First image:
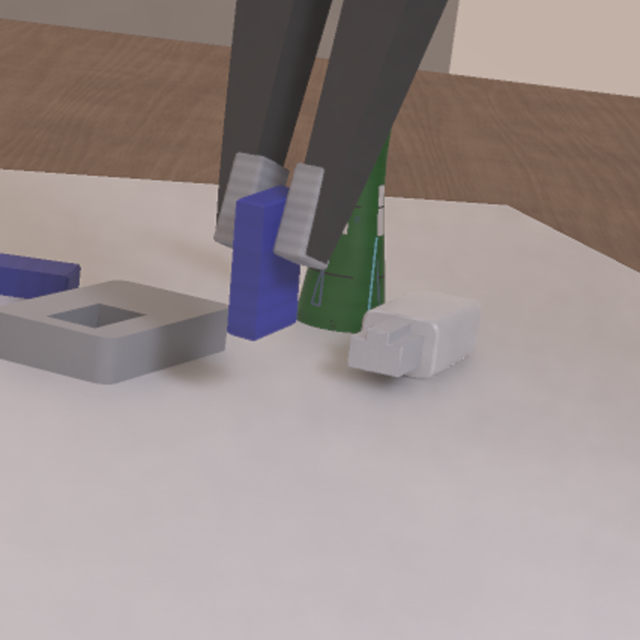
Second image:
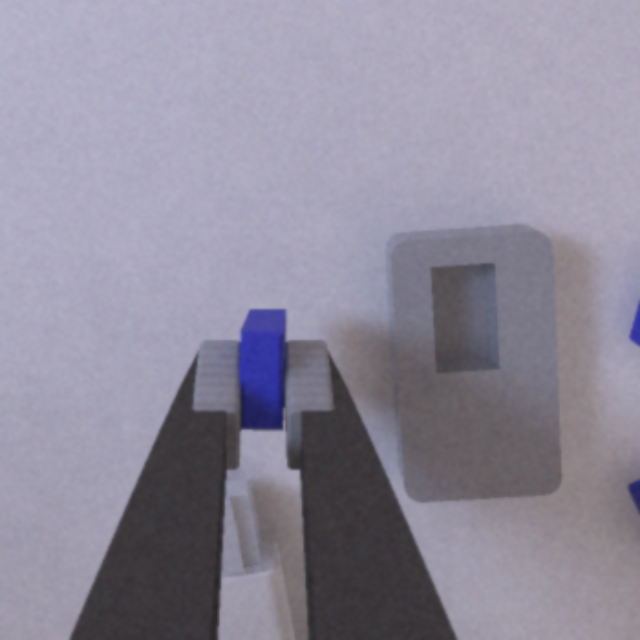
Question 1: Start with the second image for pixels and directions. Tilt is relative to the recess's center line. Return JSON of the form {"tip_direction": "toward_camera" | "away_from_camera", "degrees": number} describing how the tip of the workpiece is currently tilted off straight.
{"tip_direction": "away_from_camera", "degrees": 6}
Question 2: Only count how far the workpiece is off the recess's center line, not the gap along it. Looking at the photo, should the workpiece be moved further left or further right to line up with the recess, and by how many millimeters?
Further right, 36.6 mm
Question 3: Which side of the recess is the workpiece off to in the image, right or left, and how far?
Left, 36.6 mm
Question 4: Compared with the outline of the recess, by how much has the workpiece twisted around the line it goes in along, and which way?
Clockwise, 4°.
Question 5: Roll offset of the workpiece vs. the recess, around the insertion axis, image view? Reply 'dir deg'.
cw 4
